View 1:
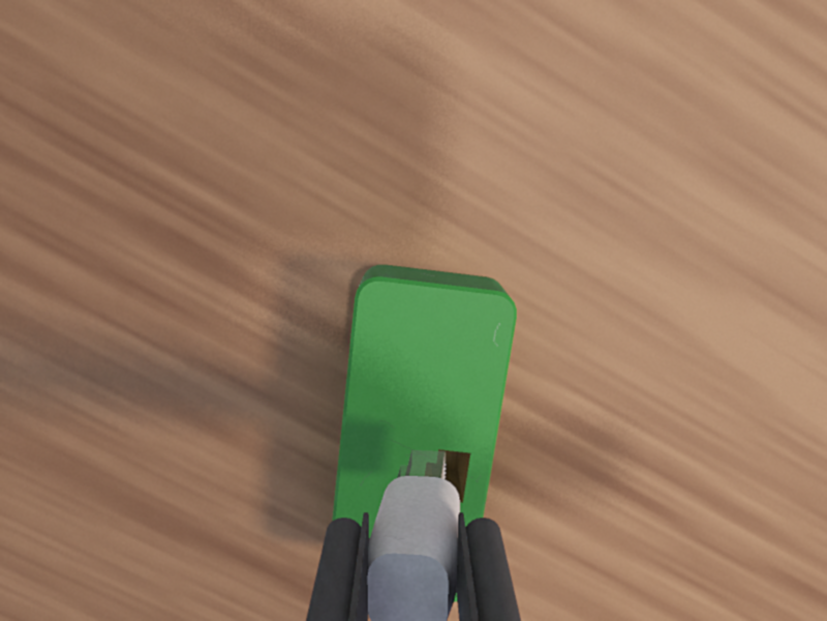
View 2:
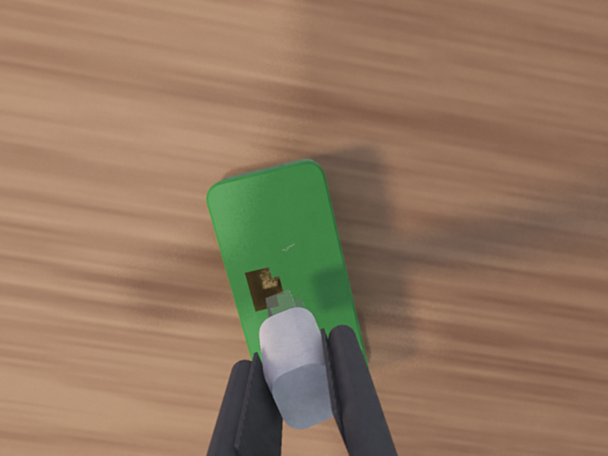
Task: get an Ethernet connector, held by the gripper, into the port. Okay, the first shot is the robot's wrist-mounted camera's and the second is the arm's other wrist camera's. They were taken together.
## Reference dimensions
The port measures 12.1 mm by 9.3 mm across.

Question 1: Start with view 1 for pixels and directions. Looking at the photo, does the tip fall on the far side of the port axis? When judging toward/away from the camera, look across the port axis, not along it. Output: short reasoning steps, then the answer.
View 1: tip at [428, 477], port at [450, 476]
View 2: tip at [285, 312], port at [262, 289]
Let g be the gap along the axis, d the offset away from view 1's camera, and s the offset to the right in view 1
s ≈ -4.8 mm
In view 1 it looks -0.3 mm out along the axis: 0.49 g + 0.87 d + 0.03 s = -0.3
In view 2 it looks 4.7 mm out along the axis: 0.34 g - 0.74 d + 0.57 s = 4.7
Solving: g = 9.7 mm, d = -5.6 mm
Answer: No

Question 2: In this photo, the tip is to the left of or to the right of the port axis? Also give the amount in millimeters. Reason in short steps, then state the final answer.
Tip at [428, 477], port at [450, 476]
Gap along the axis ≈ 9.7 mm
Pushed straight in, it lands at [426, 455]
Its miss has a component of 21.9 px left
Scale that way ≈ 4.6 px/mm
Offset = 21.9 / 4.6 = 4.8 mm
Answer: 4.8 mm left

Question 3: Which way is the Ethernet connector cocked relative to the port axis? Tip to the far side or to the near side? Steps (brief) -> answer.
Tip at [428, 477]
30 mm back along its center line: [413, 564]
If it were straight, that would be at [433, 577]
The difference has a component of 14.1 px to the near side
At about 5.78 px/mm, that's 14.1 / 5.78 = 2.4 mm
Its rear end leans asin(2.4 / 30) = 5° that way, so its tip points to the far side
Answer: Far side

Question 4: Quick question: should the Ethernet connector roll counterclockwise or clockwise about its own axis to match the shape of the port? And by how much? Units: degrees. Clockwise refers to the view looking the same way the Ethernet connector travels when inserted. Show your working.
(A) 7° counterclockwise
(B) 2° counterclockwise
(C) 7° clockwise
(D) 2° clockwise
Across its tip, its midline runs from [406, 476] to [450, 478]
Matched to the port, that would run from [406, 474] to [449, 481]
So it's rolled about 7° counterclockwise
Answer: C

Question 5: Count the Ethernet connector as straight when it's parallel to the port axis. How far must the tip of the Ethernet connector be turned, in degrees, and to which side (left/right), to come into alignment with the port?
6 degrees, left

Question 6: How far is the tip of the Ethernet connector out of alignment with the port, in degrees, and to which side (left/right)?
6 degrees, right
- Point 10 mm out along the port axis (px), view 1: [454, 501]
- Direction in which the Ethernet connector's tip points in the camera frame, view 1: [0.10, -0.16, 0.98]
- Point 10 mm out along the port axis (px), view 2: [259, 302]
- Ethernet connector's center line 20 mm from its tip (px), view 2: [294, 349]
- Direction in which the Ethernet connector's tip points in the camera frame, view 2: [-0.15, -0.23, 0.96]
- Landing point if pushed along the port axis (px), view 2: [285, 299]
